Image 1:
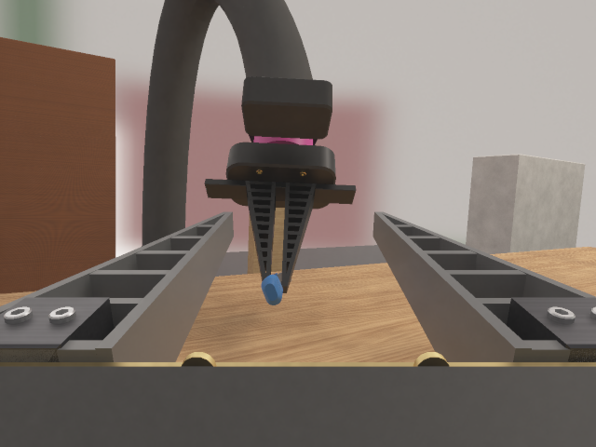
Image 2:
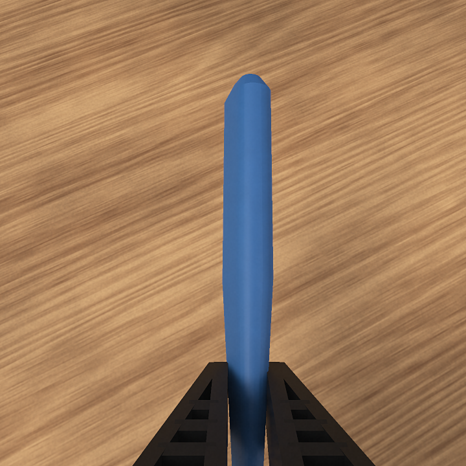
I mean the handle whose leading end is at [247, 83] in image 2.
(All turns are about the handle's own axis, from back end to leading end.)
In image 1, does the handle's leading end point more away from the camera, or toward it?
toward
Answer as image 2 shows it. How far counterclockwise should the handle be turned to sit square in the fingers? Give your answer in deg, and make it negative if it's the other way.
24.4
